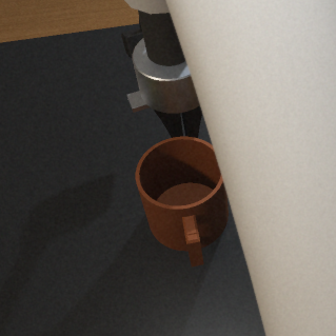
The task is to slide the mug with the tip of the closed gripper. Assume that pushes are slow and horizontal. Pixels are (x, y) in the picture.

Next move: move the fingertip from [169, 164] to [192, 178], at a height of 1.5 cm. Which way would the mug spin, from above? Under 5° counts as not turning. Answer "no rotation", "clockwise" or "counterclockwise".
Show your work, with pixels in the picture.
In the picture, it goes mostly right.
The center of mass is at [186, 202]. Projected to the push's height, it's at [188, 212].
The push's line passes above the center of mass.
Pushing right, above the center of mass, turns it clockwise.
Answer: clockwise
